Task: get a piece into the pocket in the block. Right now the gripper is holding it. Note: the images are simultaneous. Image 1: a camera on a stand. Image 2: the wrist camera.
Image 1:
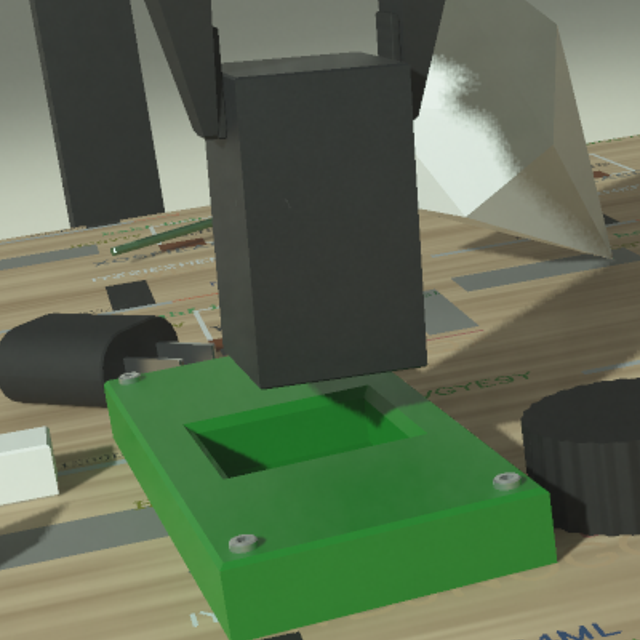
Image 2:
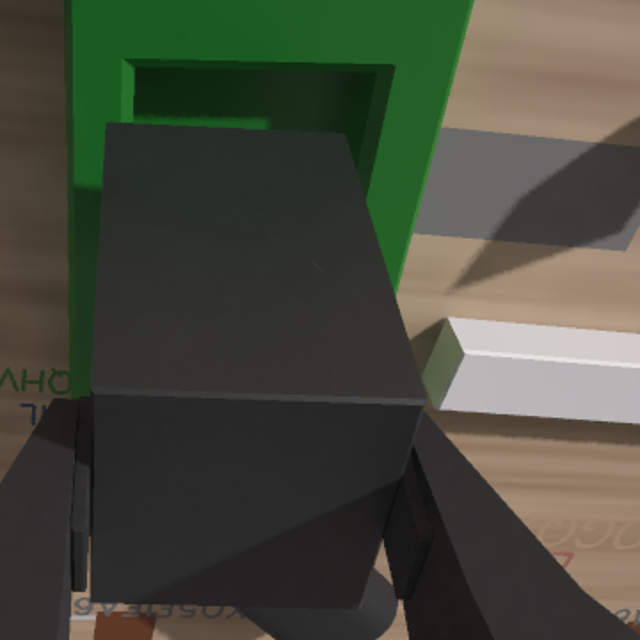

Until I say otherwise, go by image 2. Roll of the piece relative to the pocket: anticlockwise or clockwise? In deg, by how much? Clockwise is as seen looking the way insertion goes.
0 degrees
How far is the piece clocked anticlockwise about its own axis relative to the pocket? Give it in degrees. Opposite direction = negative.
0
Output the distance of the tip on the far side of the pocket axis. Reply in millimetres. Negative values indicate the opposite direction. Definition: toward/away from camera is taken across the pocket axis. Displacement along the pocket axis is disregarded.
-2.1
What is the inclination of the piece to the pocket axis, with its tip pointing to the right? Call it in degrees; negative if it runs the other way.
4
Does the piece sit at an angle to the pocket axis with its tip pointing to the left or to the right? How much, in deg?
Right, 4 degrees
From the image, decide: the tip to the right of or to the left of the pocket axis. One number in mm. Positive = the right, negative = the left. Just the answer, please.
-6.2
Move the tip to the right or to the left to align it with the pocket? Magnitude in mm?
Right, 6.2 mm
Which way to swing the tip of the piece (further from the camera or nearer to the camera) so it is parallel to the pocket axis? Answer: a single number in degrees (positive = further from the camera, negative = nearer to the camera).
-1
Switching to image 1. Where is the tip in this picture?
(322, 359)
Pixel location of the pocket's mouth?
(300, 428)
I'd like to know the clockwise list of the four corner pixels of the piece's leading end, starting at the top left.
(226, 352), (376, 332), (424, 366), (261, 389)
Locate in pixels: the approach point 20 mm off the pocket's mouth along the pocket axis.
(286, 332)
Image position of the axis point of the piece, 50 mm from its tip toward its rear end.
(304, 108)
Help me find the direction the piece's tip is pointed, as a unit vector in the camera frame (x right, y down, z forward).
[0.05, 0.97, 0.24]
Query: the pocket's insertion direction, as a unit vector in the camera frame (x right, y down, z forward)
[0.12, 0.96, 0.25]
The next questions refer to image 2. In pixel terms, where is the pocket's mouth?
(245, 190)
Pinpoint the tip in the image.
(214, 233)
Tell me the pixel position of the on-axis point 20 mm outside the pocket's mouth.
(264, 258)
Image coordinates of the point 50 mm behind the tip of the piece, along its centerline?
(236, 461)
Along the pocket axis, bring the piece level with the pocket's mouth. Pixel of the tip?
(204, 189)
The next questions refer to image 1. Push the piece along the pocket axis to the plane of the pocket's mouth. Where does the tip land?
(331, 422)
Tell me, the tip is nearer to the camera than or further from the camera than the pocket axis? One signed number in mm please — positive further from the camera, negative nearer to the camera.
1.4
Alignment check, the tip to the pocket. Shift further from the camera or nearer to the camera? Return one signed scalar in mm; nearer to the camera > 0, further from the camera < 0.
1.4
